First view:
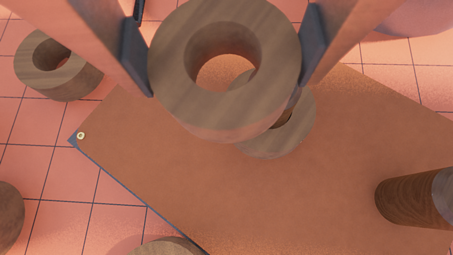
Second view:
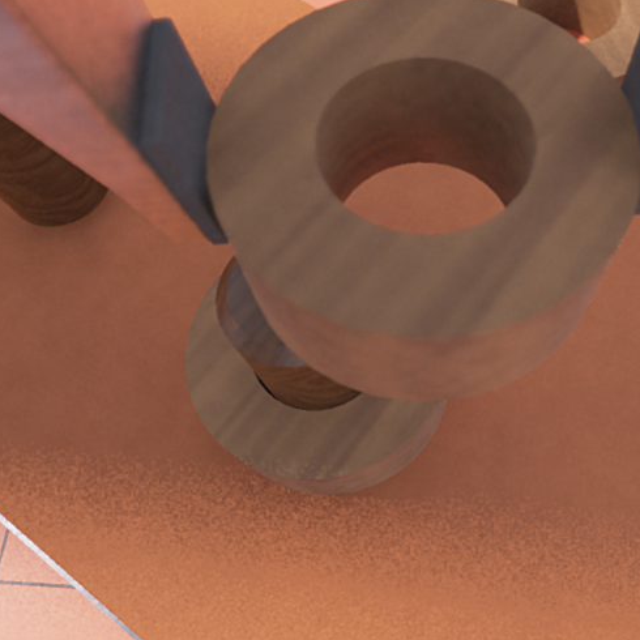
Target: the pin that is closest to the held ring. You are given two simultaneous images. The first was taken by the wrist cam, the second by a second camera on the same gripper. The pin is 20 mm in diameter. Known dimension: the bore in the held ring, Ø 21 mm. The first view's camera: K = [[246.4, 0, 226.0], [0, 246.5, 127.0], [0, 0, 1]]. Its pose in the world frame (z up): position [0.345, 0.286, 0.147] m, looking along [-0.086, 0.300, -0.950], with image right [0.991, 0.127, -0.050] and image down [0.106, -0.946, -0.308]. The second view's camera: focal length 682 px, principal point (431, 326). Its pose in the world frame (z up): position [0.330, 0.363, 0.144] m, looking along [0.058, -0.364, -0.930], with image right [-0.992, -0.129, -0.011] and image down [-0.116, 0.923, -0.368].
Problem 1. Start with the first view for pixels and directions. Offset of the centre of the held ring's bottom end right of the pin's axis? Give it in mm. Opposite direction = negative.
-16
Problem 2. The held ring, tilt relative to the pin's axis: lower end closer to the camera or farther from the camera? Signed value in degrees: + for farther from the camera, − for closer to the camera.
+3
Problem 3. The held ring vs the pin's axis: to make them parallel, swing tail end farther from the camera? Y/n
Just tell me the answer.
Yes
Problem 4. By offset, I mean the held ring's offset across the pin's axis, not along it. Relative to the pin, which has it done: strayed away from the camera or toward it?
toward
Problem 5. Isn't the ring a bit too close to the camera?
Yes
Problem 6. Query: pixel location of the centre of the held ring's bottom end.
(227, 82)
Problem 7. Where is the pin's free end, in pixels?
(275, 83)
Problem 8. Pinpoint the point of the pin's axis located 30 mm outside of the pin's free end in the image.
(292, 24)
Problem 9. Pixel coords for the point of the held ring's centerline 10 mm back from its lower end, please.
(224, 67)
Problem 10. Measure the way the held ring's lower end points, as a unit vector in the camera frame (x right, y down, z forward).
[0.08, 0.26, 0.96]
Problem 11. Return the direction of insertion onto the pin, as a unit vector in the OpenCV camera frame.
[0.05, 0.31, 0.95]
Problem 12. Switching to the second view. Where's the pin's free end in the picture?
(290, 286)
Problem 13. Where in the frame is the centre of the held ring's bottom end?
(423, 235)
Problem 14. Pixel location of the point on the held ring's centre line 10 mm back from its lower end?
(425, 183)
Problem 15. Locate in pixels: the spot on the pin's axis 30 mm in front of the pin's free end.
(218, 137)
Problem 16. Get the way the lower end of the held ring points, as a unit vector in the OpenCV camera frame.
[-0.02, 0.42, 0.91]
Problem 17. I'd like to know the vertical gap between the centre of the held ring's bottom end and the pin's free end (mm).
7
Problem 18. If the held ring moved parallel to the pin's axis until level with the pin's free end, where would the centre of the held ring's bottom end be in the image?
(425, 264)
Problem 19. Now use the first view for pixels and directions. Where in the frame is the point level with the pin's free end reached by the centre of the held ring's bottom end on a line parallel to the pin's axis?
(228, 92)
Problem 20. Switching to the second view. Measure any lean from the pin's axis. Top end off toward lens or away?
away
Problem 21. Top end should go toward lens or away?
toward
